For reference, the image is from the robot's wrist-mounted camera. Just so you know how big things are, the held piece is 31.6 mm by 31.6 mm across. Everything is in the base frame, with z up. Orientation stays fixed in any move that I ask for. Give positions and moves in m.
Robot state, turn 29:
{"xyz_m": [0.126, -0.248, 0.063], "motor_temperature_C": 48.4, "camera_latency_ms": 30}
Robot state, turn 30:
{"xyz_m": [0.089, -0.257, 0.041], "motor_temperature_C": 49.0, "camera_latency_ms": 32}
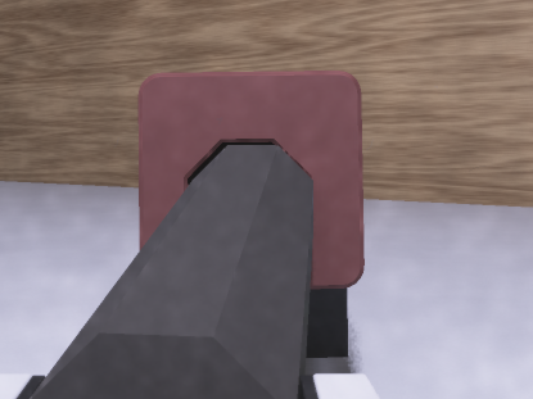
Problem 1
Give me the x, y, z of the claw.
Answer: [0.089, -0.257, 0.041]
